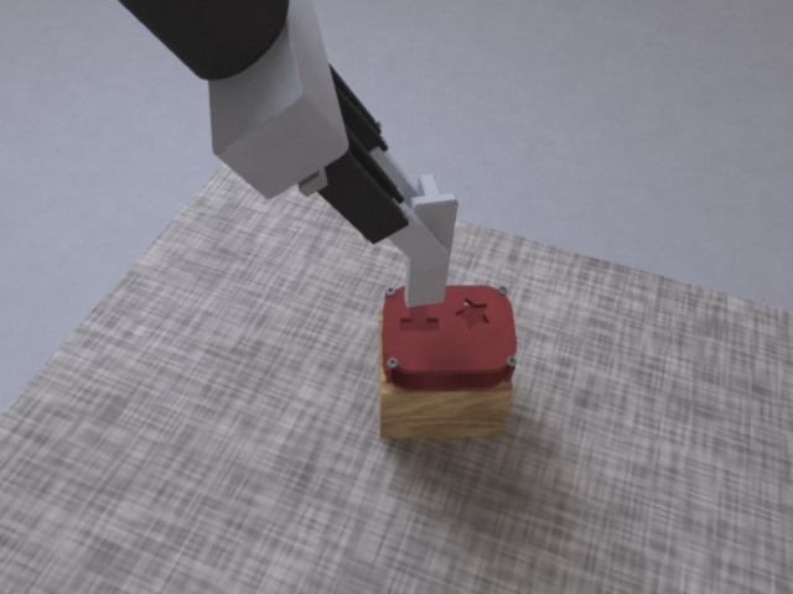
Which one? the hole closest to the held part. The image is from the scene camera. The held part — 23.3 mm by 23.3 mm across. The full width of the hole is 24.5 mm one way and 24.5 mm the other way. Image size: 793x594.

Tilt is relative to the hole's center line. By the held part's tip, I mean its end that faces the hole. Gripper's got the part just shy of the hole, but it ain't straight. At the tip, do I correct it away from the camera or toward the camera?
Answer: Away
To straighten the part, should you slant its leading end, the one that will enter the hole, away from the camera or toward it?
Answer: away
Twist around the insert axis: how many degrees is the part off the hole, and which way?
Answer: 10°, counterclockwise
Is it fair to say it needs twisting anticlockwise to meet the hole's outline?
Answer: No
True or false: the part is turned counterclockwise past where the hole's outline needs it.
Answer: True
